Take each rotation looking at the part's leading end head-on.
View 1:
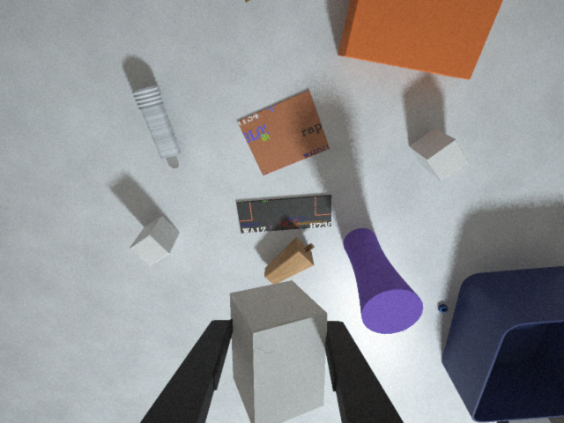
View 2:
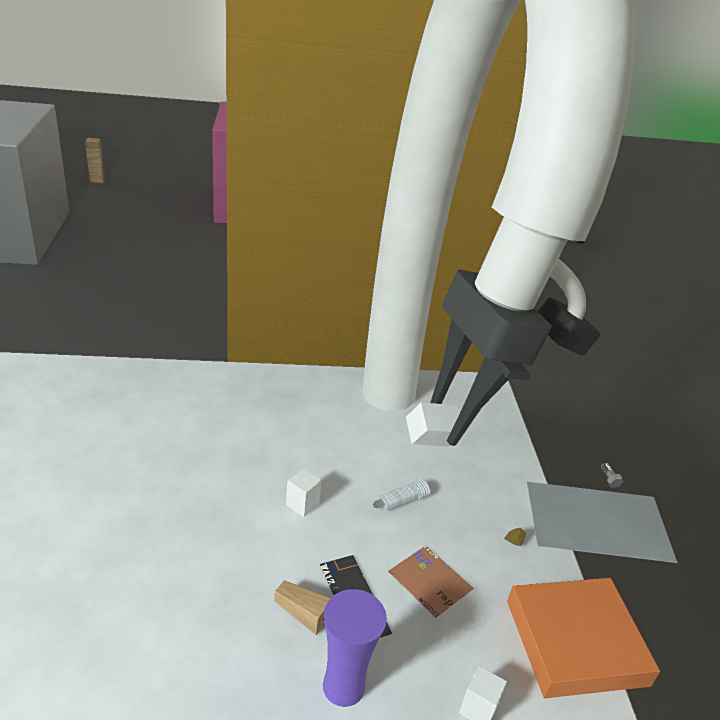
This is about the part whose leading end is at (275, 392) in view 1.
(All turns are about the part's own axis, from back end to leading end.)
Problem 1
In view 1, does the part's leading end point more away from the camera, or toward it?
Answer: Away
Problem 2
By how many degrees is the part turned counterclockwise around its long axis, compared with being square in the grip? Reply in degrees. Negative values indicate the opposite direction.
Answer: -25
